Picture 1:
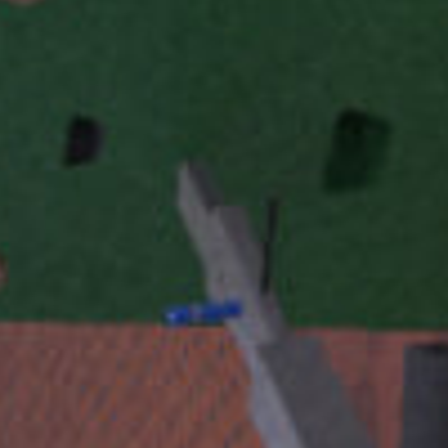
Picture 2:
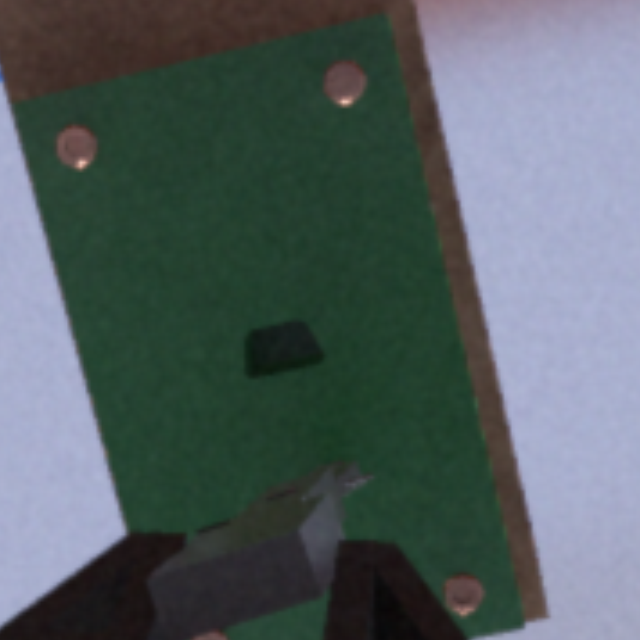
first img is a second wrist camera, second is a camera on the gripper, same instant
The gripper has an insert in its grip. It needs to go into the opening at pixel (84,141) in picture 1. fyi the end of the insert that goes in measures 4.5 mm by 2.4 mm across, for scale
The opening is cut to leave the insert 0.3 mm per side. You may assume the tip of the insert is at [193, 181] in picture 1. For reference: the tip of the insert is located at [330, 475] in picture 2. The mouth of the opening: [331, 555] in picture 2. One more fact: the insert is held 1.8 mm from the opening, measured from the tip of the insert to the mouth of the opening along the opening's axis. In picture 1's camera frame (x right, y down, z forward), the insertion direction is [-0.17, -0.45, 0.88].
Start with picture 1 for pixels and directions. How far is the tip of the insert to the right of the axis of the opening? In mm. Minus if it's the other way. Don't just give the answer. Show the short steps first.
Tip at [193, 181], opening at [84, 141]
Gap along the axis ≈ 1.8 mm
Pushed straight in, it lands at [189, 167]
Its miss has a component of 96.0 px to the right
Scale that way ≈ 12.65 px/mm
Offset = 96.0 / 12.65 = 7.6 mm
Answer: 7.6
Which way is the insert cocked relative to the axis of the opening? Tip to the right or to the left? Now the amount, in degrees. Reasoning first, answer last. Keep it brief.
Tip at [193, 181]
20 mm back along its center line: [271, 347]
If it were straight, that would be at [239, 349]
The difference has a component of 31.6 px to the right
At about 14.0 px/mm, that's 31.6 / 14.0 = 2.3 mm
Its back end leans asin(2.3 / 20) = 7° that way, so its tip points to the left
Answer: left, 7 deg
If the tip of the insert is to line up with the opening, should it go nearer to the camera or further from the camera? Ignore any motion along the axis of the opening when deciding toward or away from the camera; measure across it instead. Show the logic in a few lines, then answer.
Picture 1: tip at [193, 181], opening at [84, 141]
Picture 2: tip at [330, 475], opening at [331, 555]
Let g be the gap along the axis, d the offset away from picture 1's camera, and s the offset to the right in picture 1
s ≈ 7.6 mm
In picture 1 it looks 4.9 mm out along the axis: 0.59 g + 0.81 d - 0.03 s = 4.9
In picture 2 it looks -8.0 mm out along the axis: 0.28 g - 0.69 d - 0.67 s = -8.0
Solving: g = 1.9 mm, d = 5.0 mm
Answer: nearer
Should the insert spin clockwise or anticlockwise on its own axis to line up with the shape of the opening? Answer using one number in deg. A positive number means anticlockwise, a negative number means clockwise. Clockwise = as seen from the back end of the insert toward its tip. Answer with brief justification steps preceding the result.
Across its tip, its midline runs from [178, 183] to [207, 179]
Matched to the opening, that would run from [178, 181] to [207, 180]
So it's rolled about 6° anticlockwise
Answer: -6
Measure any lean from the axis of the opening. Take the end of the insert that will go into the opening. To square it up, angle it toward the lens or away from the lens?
Away from the lens
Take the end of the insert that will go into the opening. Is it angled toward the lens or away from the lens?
Toward the lens
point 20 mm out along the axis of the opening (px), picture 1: [118, 306]
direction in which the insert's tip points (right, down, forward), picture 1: [-0.29, -0.45, 0.85]
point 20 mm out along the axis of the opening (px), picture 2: [318, 612]
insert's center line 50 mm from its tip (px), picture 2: [267, 548]
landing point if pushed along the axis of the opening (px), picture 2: [331, 471]
